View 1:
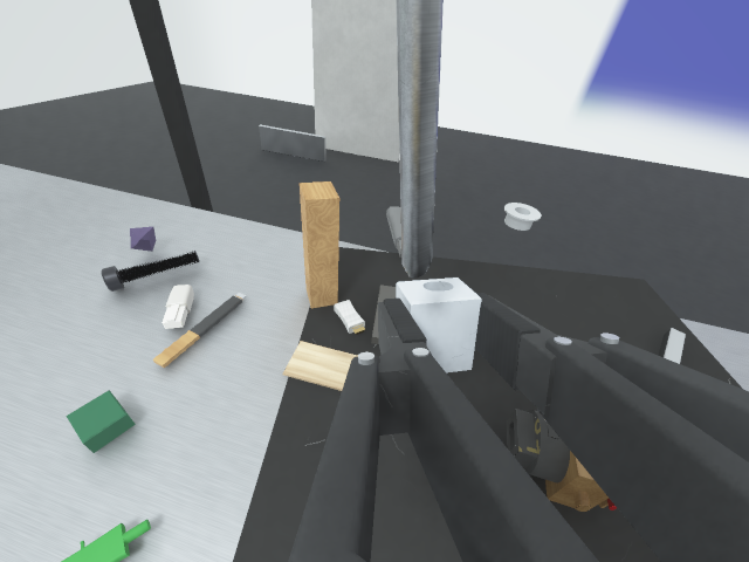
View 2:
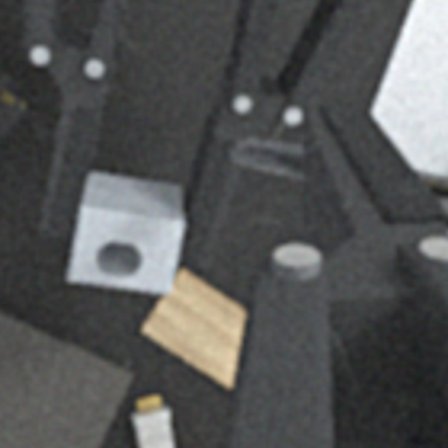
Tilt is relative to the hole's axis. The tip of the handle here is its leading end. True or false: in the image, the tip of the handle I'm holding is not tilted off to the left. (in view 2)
False
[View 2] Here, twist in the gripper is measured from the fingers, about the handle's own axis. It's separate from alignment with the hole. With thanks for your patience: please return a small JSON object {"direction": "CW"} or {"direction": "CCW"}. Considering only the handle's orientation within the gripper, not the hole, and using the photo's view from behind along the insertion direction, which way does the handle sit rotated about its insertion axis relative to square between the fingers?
{"direction": "CCW"}
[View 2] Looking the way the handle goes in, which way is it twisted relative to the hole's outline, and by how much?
Counterclockwise, 22°
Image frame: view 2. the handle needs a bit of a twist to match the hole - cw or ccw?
cw
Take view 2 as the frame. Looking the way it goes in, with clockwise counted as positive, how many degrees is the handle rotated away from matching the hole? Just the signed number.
-22
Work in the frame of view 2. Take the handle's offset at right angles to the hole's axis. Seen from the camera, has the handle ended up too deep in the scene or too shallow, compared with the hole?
Too shallow
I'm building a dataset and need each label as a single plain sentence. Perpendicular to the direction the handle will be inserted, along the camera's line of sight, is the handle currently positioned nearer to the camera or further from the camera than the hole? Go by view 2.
It is positioned nearer to the camera.
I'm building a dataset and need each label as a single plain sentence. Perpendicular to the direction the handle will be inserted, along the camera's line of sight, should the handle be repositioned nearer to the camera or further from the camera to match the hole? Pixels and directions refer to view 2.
It should be repositioned further from the camera.
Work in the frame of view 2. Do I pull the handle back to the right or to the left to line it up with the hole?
left
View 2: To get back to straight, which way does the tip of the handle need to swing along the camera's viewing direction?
Toward the camera
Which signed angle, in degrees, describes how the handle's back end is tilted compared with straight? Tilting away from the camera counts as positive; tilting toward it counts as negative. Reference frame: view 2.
-11°
